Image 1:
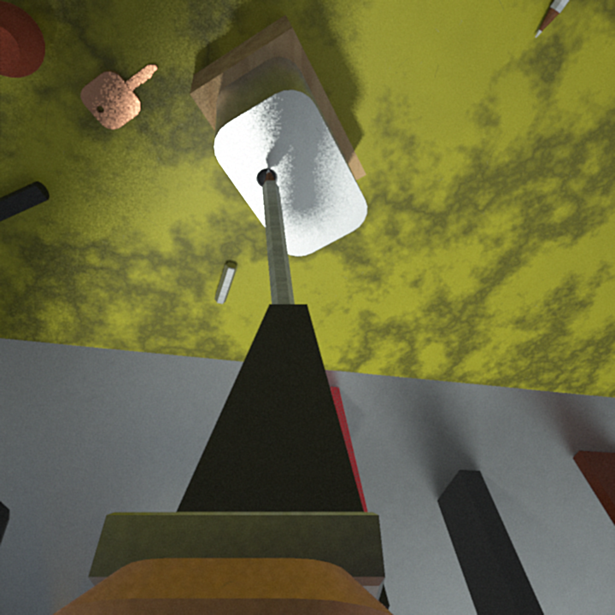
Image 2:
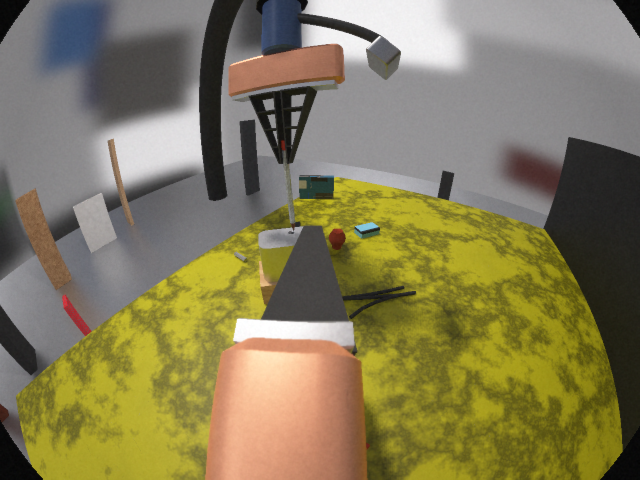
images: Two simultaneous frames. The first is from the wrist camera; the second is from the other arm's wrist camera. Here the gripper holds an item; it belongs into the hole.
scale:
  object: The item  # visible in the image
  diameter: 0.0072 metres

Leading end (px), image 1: (268, 170)
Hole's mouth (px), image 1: (266, 178)
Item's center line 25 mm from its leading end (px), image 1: (271, 200)
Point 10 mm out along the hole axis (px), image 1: (268, 188)
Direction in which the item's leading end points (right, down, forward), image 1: [-0.11, -0.68, 0.72]
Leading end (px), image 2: (294, 232)
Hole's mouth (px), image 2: (291, 232)
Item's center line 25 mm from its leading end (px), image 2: (292, 215)
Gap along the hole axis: 1 mm
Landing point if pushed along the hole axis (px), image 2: (294, 233)
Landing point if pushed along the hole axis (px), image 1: (268, 168)
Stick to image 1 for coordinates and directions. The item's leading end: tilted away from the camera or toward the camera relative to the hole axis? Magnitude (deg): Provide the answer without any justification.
4 degrees toward
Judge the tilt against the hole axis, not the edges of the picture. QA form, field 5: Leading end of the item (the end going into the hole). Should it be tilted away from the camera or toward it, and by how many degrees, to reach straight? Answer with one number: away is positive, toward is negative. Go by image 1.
4°
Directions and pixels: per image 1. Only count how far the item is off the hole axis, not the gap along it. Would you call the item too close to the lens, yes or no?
Yes
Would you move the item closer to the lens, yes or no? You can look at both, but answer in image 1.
No
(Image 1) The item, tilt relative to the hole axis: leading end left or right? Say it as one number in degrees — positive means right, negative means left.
1
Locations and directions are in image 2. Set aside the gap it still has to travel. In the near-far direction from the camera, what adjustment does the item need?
Move it farther from the camera.
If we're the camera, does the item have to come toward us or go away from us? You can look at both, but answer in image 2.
away from us
